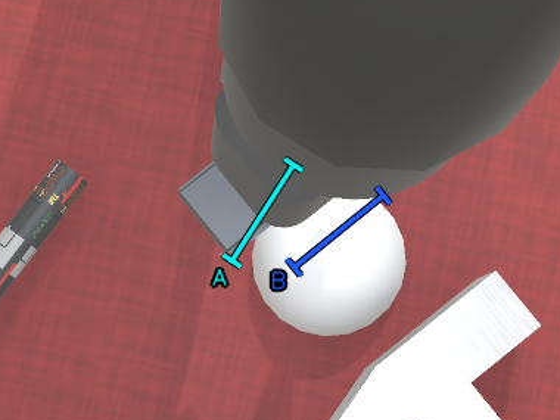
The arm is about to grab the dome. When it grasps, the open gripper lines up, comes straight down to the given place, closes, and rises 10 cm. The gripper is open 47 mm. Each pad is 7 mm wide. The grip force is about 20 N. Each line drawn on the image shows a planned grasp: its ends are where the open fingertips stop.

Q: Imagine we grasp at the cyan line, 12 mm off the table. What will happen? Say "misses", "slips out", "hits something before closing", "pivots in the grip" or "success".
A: misses
